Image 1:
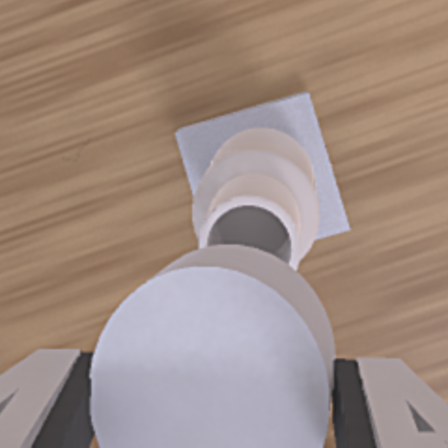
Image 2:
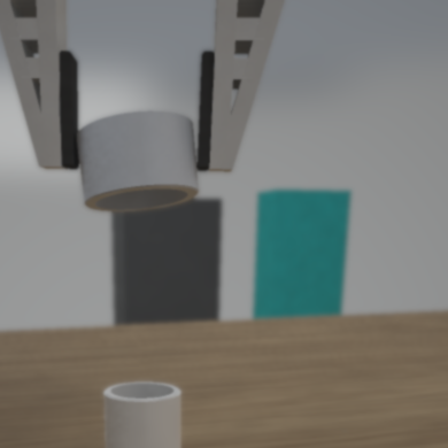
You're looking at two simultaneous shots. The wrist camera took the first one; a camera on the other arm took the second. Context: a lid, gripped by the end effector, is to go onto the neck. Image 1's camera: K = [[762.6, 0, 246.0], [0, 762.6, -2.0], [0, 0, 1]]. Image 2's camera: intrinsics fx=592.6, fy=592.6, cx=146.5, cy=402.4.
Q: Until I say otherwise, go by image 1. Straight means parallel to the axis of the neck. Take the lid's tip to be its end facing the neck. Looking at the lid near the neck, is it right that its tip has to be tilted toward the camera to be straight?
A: Yes
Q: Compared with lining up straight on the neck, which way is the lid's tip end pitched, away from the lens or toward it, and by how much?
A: Away from the lens, 6°
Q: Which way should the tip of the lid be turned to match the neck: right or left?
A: Left
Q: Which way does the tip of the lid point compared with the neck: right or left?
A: Right
